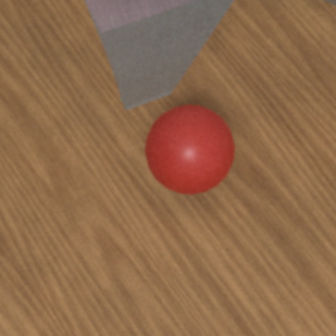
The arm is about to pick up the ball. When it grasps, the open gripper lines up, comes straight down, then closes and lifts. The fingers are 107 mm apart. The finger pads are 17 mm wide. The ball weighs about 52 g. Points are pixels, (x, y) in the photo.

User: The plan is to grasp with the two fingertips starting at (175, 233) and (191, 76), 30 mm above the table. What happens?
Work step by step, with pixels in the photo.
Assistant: Way in: clear.
The fingers overlap it by 25 mm from their tips.
Width at the pads: 53 mm
Once gripped, the pads press on it about 10° from head-on.
Weight: about 52 g
Center of mass: (189, 149), 3 mm horizontally from the middle of where it's gripped
The pads can hold that.
Answer: It's held firmly, and lifts cleanly.
